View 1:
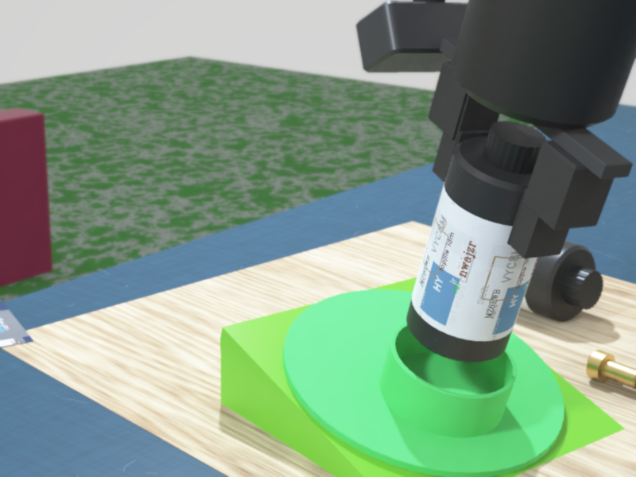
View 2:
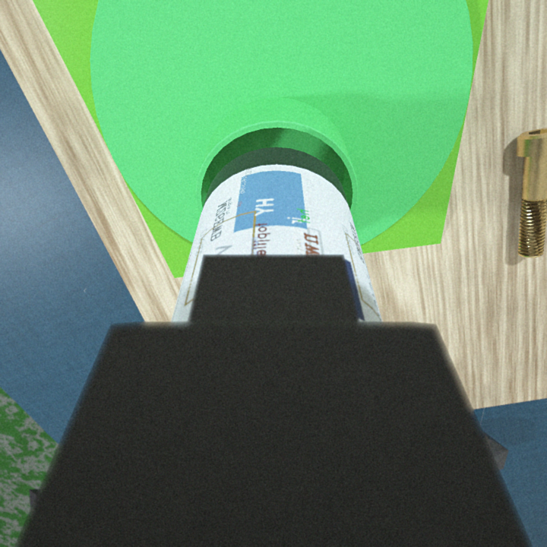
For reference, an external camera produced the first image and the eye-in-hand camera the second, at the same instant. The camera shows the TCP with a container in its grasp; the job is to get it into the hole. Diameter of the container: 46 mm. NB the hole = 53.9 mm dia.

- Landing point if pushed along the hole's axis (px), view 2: [275, 196]
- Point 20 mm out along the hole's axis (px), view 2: [277, 237]
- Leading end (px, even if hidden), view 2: [275, 212]
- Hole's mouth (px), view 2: [276, 203]
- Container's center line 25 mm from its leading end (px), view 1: [470, 286]
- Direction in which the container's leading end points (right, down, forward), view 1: [-0.19, 0.84, 0.50]
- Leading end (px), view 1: [455, 333]
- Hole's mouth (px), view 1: [453, 355]
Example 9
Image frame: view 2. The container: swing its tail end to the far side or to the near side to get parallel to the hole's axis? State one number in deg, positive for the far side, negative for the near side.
0
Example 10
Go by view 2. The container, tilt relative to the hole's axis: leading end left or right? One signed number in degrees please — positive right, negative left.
0
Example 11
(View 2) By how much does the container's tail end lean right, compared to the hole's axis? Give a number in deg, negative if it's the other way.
0
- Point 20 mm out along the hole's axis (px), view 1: [465, 319]
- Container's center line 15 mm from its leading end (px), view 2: [276, 240]
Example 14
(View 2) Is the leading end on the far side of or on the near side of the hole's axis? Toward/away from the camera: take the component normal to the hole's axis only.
Near side
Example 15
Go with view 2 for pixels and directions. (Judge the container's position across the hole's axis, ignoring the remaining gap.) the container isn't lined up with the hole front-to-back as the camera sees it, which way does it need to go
back, away from the camera
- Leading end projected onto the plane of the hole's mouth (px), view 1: [449, 351]
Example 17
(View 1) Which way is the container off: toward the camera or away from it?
Away from the camera, 2 mm.
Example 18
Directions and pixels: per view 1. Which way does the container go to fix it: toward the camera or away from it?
Toward the camera, 2 mm.
